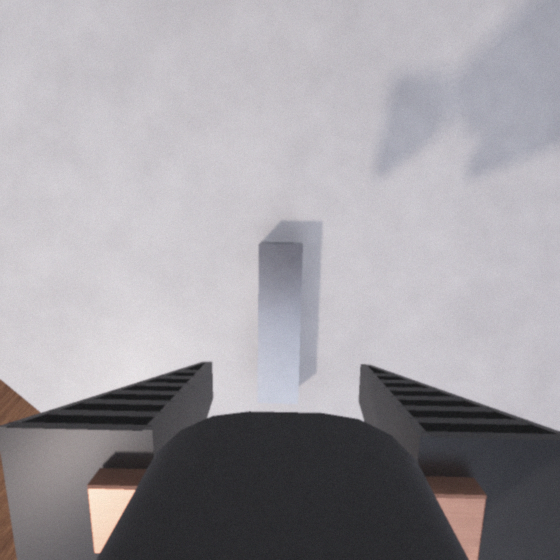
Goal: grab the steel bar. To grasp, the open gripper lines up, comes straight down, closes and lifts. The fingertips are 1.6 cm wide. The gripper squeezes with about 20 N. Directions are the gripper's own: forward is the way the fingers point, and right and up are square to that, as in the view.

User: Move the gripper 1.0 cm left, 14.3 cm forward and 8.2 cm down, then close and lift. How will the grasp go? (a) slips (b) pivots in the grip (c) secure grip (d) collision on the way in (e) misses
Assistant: b
